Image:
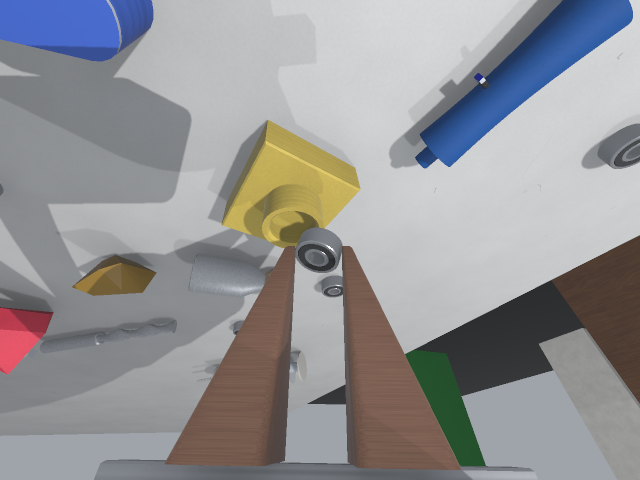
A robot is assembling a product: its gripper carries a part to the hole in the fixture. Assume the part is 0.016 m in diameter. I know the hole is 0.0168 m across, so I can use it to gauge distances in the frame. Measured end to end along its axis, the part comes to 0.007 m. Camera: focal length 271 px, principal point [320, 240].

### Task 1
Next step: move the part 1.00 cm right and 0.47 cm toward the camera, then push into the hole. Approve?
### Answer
No. That move goes the wrong way. Swing the part's back end 18° right and 6° away from the camera, pivoting on its leading end. Shift the part 1.00 cm left and 0.47 cm toward the camera. Then push it straight in.
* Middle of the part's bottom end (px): [321, 244]
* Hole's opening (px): [293, 229]
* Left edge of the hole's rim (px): [269, 230]
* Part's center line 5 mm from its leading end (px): [317, 254]
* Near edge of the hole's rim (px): [291, 213]
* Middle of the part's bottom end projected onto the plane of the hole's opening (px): [320, 237]
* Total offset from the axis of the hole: 1.10 cm
